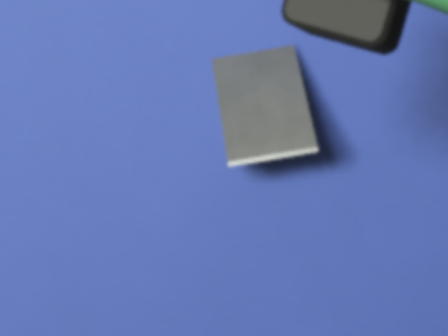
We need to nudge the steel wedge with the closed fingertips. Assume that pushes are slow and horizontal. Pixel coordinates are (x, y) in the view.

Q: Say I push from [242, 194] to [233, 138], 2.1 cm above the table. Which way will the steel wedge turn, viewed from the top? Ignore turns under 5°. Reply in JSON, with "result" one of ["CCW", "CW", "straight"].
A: {"result": "CW"}
